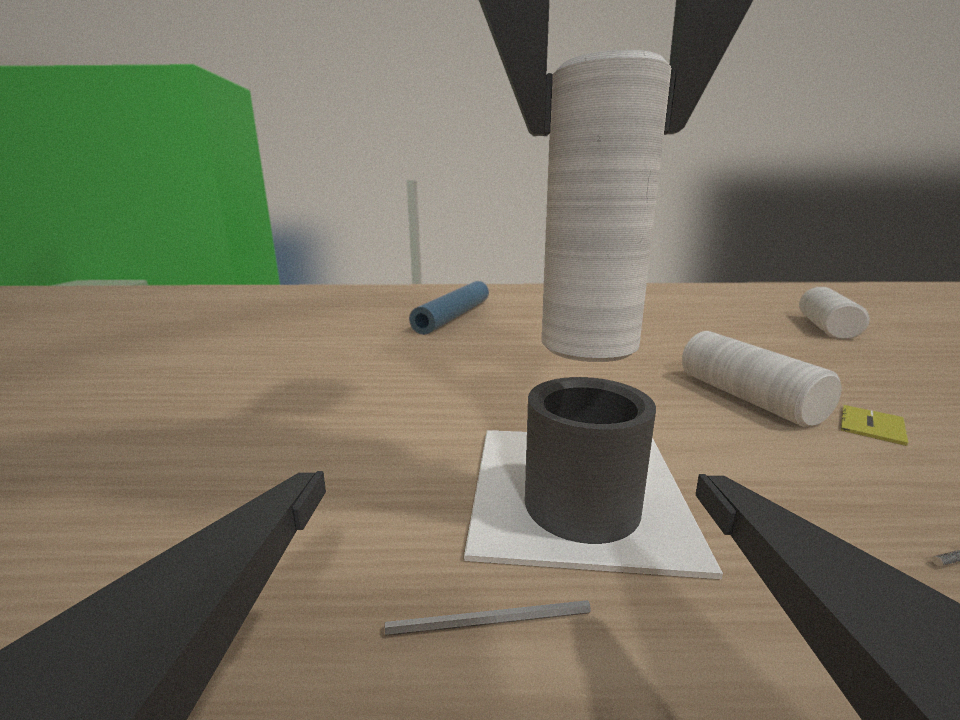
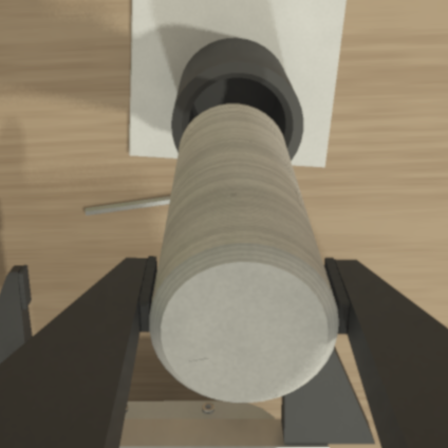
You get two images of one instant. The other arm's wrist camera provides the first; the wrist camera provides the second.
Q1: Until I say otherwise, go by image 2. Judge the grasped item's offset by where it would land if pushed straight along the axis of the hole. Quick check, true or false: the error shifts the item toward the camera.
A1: False

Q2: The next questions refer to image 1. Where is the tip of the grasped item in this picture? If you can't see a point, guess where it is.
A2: (588, 348)

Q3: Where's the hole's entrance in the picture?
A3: (590, 399)

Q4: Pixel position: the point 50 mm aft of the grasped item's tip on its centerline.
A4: (601, 176)

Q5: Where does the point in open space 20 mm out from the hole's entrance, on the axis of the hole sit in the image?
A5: (595, 341)

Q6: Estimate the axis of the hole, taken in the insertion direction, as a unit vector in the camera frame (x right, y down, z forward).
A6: [0.01, 0.94, 0.33]

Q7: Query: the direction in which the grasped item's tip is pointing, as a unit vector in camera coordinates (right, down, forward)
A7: [0.01, 0.94, 0.33]

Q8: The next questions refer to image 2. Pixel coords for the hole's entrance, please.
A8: (237, 126)

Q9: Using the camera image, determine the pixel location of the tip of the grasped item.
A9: (232, 152)

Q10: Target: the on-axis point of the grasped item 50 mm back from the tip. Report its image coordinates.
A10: (238, 245)

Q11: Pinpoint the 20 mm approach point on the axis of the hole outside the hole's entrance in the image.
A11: (239, 150)

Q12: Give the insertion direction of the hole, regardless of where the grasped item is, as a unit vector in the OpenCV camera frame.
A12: [0.02, -0.30, 0.95]

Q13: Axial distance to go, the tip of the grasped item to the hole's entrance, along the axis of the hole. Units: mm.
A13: 18.2 mm

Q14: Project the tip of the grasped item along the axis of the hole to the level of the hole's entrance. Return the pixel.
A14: (230, 131)

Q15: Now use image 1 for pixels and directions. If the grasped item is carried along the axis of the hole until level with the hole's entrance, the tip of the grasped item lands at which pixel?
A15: (584, 401)
